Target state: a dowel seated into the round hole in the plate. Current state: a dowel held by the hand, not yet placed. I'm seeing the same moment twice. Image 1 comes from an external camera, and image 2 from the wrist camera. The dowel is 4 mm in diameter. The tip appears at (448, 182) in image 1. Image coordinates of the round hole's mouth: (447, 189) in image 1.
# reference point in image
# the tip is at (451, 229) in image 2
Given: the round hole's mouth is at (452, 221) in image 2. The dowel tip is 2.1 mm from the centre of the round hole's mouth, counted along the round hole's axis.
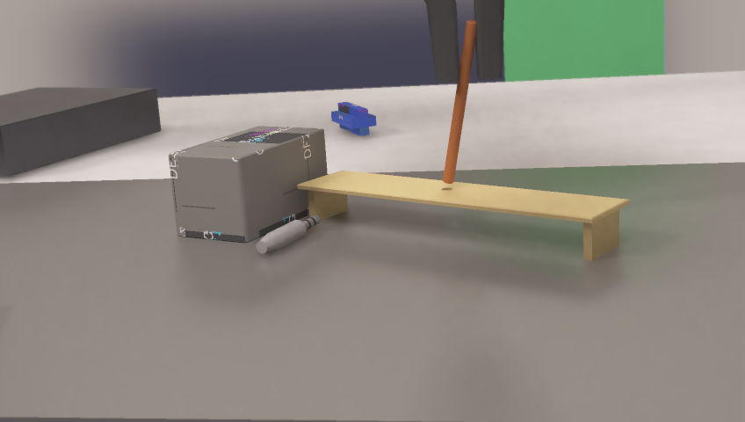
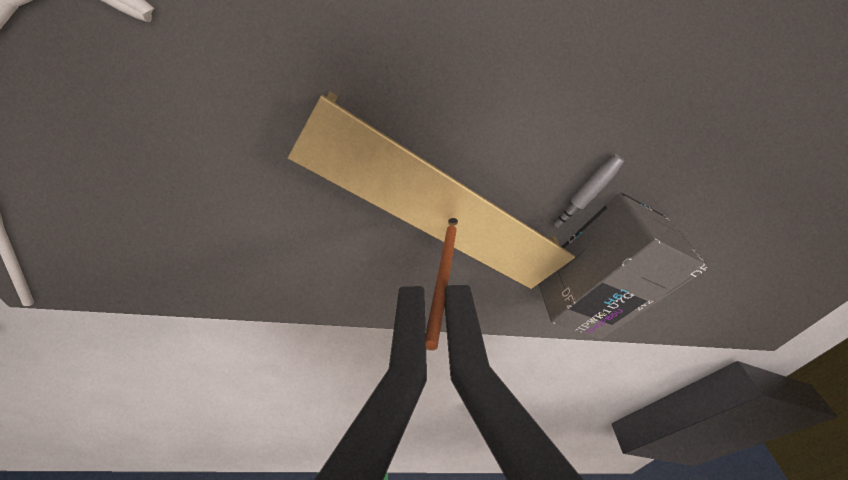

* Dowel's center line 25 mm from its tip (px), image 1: (458, 115)
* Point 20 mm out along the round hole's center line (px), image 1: (444, 134)
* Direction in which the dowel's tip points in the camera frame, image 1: [-0.12, 0.93, 0.35]
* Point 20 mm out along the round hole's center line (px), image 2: (457, 256)
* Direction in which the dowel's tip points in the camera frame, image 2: [0.16, -0.58, 0.80]
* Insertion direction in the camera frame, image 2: [-0.02, -0.67, 0.74]
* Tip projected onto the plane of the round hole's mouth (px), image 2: (451, 225)
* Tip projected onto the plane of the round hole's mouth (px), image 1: (448, 187)

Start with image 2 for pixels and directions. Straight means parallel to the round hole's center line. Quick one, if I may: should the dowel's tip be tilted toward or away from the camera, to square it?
Toward

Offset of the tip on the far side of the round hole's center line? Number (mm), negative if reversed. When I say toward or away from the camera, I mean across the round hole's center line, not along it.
+2

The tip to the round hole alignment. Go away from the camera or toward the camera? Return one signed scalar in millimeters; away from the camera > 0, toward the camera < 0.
-2

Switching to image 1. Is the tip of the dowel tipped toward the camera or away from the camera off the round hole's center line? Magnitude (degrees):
Away, 6°

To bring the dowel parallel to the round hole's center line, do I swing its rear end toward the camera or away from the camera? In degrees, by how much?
Away, 6°
